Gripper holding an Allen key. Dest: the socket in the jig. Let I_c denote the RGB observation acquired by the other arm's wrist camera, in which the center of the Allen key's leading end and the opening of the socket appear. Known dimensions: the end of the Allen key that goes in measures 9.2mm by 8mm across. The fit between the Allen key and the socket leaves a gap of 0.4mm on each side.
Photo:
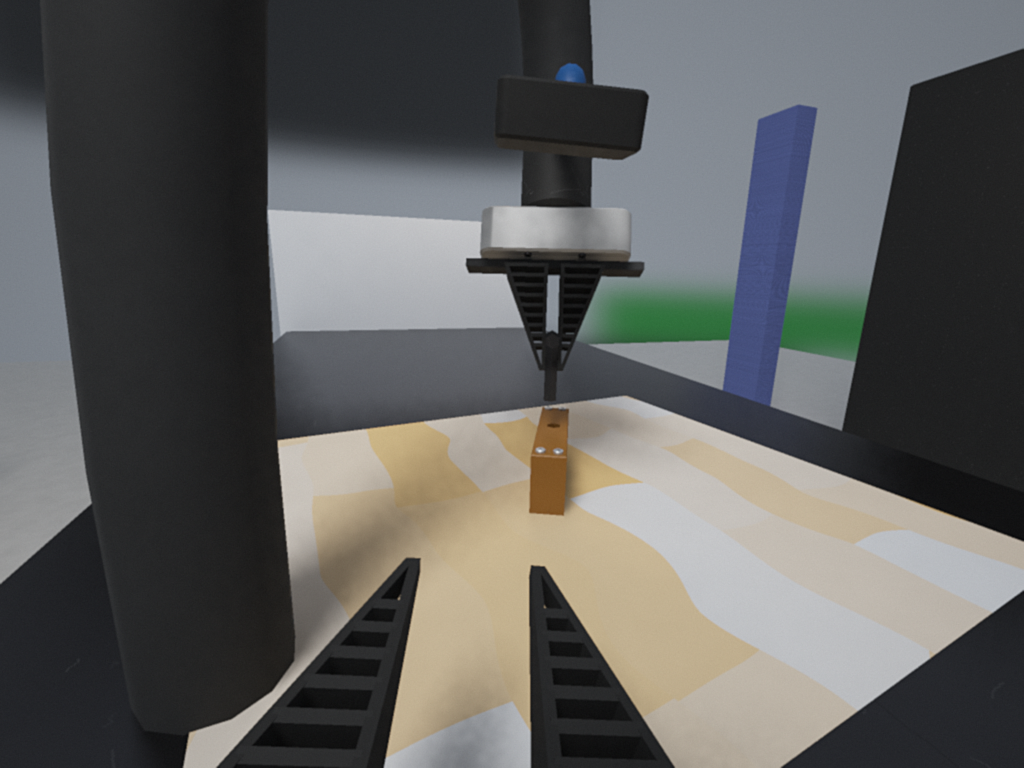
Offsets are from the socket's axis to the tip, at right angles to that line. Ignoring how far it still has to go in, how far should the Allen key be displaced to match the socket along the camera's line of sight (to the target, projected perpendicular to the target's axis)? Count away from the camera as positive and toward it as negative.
+5.1 mm

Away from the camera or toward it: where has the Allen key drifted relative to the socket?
Toward it

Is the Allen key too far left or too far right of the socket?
left

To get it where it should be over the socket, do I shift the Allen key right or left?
right
